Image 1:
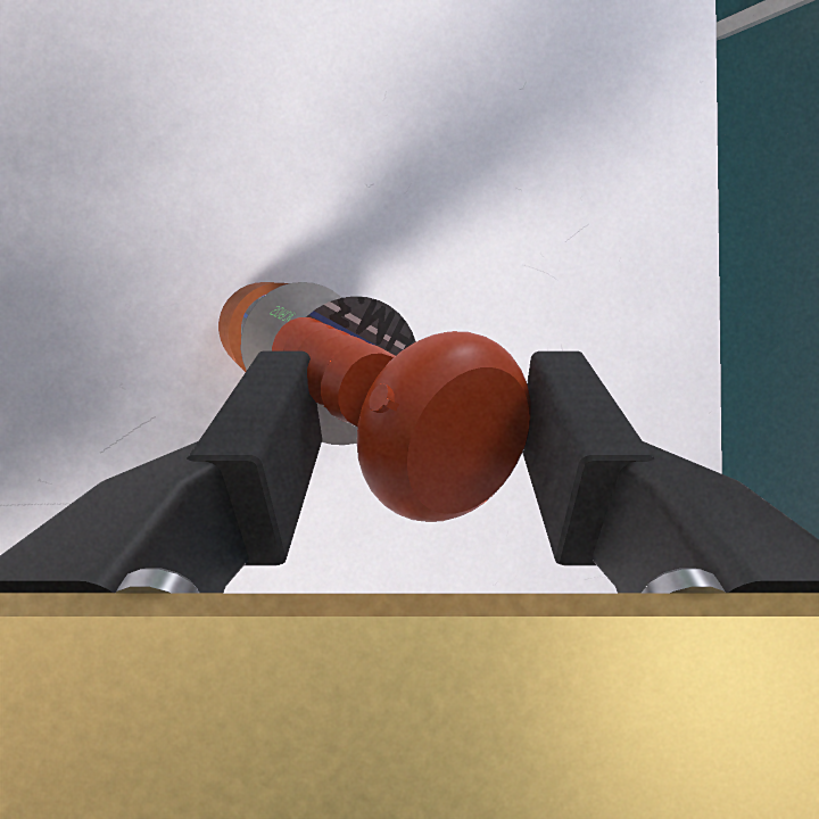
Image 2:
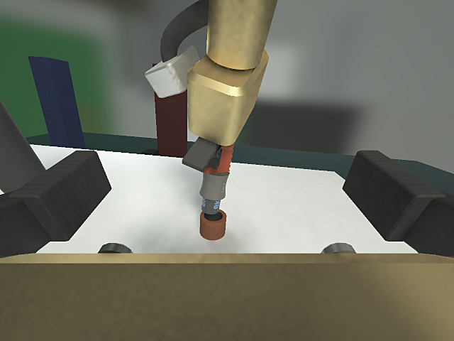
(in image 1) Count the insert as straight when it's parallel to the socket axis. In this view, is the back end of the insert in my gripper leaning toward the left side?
No
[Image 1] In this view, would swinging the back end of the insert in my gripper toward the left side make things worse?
No
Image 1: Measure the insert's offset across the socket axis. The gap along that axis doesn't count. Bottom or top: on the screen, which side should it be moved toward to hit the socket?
bottom
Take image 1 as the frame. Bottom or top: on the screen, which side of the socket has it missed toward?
top
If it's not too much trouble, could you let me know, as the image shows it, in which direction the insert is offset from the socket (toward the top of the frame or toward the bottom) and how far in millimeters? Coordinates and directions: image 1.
Toward the top of the frame, 3.6 mm
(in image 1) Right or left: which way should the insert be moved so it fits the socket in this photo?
right
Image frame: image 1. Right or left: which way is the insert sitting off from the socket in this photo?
left
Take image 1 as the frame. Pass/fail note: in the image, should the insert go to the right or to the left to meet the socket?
To the right
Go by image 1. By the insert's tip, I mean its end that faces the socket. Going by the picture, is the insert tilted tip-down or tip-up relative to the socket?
tip-up
